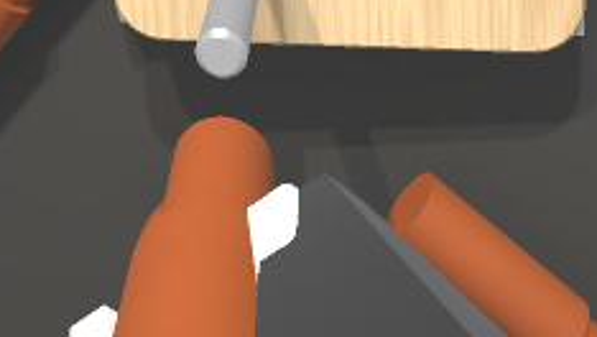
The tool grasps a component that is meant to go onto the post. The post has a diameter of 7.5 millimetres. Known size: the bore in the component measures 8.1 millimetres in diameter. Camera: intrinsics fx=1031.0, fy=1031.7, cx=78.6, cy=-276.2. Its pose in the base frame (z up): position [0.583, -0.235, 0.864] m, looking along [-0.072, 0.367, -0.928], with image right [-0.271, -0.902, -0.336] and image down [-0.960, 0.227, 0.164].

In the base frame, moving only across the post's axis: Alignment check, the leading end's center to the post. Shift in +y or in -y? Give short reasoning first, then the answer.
Move right ≈ -3.3 mm, along [-0.44, -0.89, -0.09]
Move away from the camera ≈ -1.2 mm, along [-0.90, 0.44, 0.02]
y: -3.3 × -0.89 + -1.2 × 0.44 = 2.4 mm
Final answer: +y
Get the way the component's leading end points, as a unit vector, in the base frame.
[-0.07, 0.18, -0.98]
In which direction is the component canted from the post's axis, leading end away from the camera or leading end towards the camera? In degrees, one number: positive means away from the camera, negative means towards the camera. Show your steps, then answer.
If it were straight, the component would be seen about 33° from end-on
It's seen about 26° from end-on
Its rear end leans 33 - 26 = 7° towards the camera, so its leading end points away from the camera
Final answer: 7
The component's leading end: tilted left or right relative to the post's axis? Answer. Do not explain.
left
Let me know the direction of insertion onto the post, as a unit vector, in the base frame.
[0.02, 0.09, -1.00]
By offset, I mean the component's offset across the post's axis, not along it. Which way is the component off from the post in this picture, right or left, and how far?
Right, 3.3 mm
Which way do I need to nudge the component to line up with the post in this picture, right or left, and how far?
Left, 3.3 mm
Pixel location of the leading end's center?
(223, 164)
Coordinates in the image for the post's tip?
(220, 56)
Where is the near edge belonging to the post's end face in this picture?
(224, 38)
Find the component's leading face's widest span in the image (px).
104
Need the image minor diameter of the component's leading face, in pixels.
94
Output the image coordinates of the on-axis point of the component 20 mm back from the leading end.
(214, 257)
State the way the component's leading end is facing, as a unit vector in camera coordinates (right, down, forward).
[0.19, -0.05, 0.98]
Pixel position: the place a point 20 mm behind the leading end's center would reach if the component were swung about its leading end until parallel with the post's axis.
(202, 276)
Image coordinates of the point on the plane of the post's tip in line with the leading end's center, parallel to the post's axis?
(241, 70)
